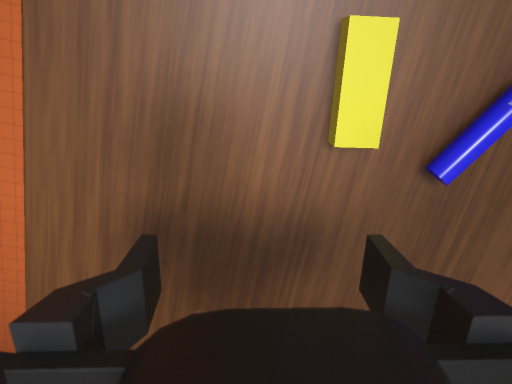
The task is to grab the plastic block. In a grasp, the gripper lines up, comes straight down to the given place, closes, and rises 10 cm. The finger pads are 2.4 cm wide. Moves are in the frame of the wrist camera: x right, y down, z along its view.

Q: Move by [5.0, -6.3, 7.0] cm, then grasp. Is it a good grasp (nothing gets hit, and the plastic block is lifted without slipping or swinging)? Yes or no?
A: Yes

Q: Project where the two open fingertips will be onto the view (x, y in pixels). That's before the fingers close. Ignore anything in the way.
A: [283, 125] and [414, 127]

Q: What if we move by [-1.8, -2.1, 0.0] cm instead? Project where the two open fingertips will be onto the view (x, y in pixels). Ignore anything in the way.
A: [110, 204] and [315, 205]

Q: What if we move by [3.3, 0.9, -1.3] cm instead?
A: [249, 300] and [472, 297]
